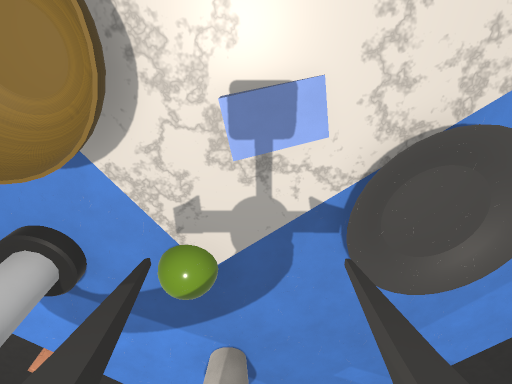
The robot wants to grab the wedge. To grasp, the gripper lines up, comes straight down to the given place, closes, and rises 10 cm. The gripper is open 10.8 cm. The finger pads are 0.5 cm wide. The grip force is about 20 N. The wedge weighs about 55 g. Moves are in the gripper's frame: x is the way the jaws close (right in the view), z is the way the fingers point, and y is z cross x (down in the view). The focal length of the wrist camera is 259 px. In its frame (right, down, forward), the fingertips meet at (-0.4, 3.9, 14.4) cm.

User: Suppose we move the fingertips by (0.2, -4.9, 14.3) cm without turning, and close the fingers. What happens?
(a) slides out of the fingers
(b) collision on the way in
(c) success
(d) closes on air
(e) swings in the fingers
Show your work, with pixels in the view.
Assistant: Open fingertips: (196, 120) and (307, 122)
Their height above the table: -0.8 cm
Way in: a finger hits the wedge at (310, 127).
Answer: b
